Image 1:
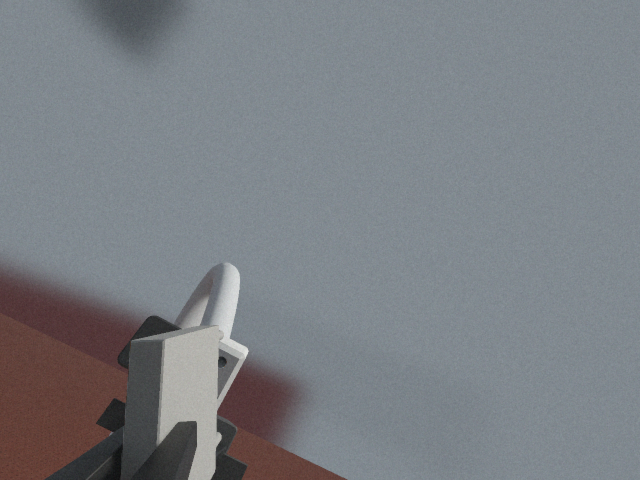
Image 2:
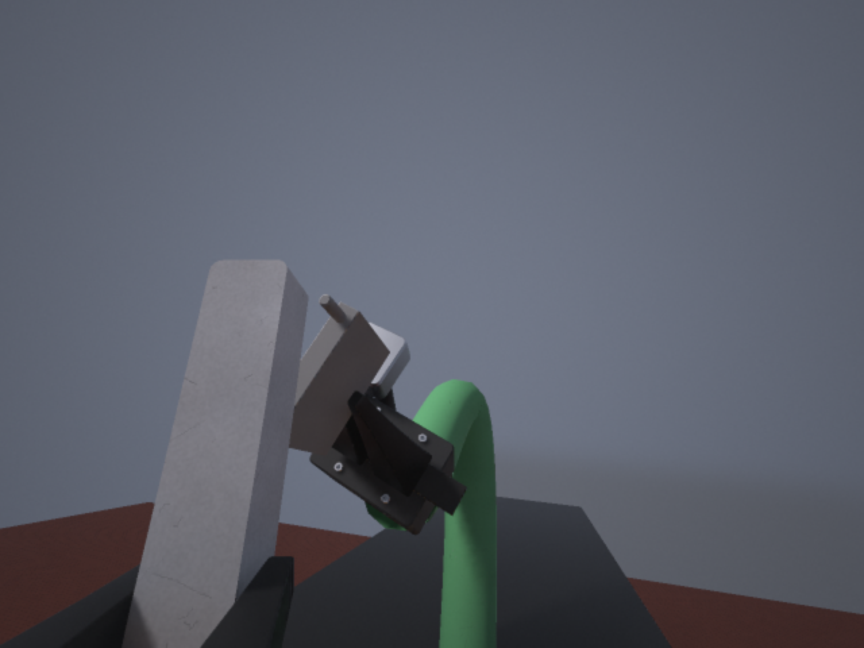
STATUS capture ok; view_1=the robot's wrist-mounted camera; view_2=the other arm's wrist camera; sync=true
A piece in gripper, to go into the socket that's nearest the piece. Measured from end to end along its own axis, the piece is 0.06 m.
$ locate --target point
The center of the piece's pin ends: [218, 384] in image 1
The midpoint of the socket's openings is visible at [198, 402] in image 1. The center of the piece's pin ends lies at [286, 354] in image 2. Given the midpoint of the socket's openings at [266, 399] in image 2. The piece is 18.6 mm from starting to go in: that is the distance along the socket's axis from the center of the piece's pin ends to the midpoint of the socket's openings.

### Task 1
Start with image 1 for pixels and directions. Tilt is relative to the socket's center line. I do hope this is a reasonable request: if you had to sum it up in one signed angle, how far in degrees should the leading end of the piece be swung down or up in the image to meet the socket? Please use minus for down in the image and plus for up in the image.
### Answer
+2.5°

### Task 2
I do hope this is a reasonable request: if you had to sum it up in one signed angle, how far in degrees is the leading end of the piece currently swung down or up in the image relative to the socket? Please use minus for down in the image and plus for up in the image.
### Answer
-2.5°

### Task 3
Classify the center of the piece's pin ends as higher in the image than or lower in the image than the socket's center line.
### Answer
Higher

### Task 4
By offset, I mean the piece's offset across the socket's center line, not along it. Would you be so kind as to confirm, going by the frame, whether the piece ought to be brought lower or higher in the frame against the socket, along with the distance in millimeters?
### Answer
Lower, 12.8 mm
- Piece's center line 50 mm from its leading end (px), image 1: [160, 436]
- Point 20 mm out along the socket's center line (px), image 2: [295, 413]
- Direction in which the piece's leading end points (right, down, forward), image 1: [-0.03, 0.19, 0.98]

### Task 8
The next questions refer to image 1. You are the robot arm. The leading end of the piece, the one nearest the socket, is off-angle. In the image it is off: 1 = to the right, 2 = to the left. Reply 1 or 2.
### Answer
1

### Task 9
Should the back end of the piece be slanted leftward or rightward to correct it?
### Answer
It should be slanted rightward.
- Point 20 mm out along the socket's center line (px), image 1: [185, 420]

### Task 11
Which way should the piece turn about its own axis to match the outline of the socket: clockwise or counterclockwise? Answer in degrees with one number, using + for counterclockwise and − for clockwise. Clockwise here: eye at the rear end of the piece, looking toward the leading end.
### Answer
-29.6

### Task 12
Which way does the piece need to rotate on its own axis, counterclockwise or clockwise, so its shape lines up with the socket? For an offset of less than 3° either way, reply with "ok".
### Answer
Clockwise
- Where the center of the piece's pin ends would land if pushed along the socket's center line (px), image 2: [259, 332]
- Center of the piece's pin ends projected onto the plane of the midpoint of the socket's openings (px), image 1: [226, 372]
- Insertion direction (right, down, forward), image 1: [-0.13, 0.15, 0.98]
